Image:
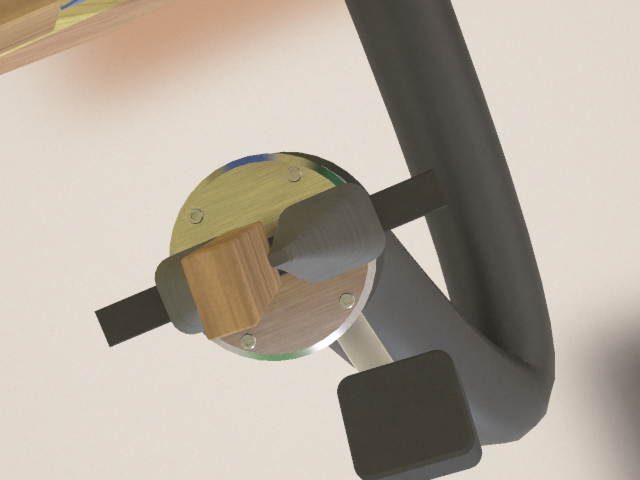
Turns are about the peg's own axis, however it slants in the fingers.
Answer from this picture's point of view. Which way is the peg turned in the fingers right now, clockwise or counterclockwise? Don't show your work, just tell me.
Clockwise
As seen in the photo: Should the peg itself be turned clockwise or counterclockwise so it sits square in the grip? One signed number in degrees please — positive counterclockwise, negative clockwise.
5
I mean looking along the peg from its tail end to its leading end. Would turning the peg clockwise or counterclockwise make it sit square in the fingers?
Clockwise
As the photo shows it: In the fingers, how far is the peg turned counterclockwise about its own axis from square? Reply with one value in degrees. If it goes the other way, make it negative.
-5
